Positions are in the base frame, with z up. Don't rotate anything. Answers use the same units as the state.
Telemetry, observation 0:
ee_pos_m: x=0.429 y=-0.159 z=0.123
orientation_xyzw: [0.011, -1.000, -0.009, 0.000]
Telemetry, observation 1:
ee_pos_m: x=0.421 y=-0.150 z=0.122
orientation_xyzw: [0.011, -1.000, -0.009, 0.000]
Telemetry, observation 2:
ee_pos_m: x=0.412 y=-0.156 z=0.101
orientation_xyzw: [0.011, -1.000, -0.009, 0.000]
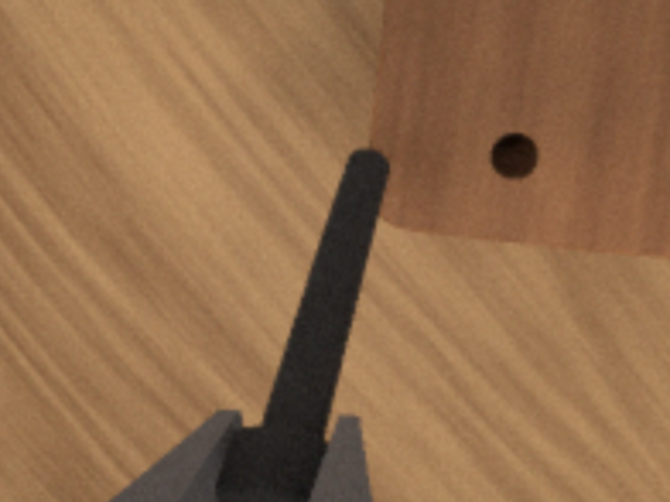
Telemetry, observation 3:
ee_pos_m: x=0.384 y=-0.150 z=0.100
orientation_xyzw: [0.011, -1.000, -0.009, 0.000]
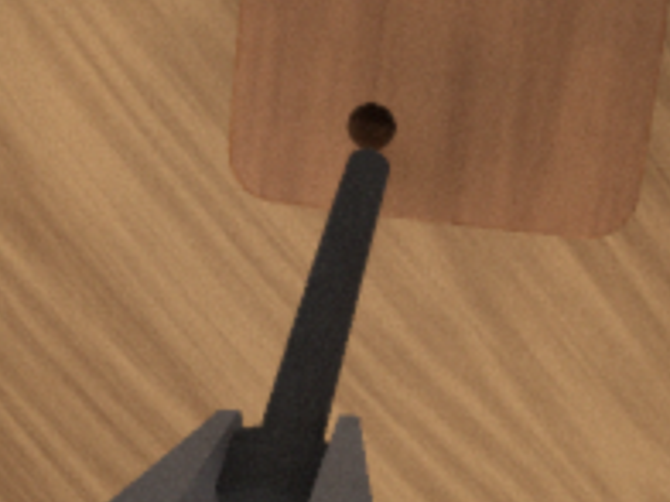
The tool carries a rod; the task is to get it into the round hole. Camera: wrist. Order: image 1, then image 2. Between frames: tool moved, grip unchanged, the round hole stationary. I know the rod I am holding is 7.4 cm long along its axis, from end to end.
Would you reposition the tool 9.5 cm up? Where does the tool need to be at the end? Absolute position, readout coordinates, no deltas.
x=0.384 y=-0.150 z=0.195
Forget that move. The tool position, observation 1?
x=0.421 y=-0.150 z=0.122
